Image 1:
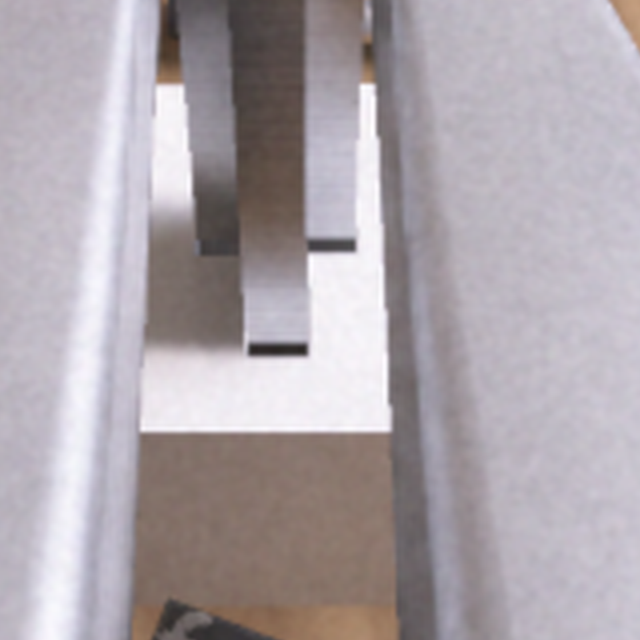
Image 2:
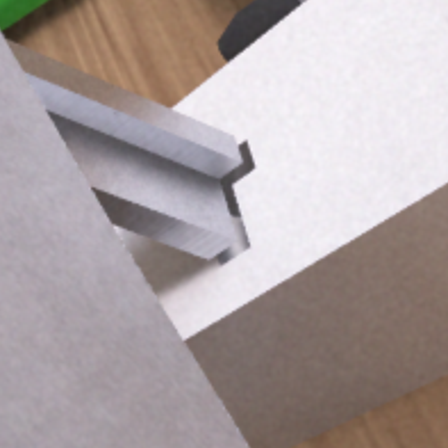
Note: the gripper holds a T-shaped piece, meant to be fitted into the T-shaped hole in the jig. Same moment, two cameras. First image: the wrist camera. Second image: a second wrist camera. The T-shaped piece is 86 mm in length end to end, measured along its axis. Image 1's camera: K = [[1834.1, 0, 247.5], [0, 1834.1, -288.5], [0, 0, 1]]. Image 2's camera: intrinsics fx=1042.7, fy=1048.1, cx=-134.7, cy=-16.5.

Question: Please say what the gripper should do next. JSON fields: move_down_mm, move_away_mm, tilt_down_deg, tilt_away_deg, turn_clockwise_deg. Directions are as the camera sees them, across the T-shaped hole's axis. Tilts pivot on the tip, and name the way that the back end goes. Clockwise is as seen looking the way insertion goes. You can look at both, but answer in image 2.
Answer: {"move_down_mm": 0.1, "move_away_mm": -0.1, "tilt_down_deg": 0, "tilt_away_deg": 0, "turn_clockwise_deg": 0}
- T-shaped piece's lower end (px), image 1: [276, 267]
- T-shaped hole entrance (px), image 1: [276, 279]
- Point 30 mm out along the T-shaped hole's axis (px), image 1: [272, 112]
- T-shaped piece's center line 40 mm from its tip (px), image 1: [269, 33]
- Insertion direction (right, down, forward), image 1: [0.02, 0.72, 0.70]
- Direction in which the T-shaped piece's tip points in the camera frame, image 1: [0.02, 0.71, 0.70]
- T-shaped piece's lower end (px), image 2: [211, 205]
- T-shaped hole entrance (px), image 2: [221, 210]
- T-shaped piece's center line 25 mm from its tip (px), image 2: [85, 156]
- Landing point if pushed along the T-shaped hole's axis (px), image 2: [221, 209]
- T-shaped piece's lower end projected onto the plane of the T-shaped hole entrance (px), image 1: [276, 278]
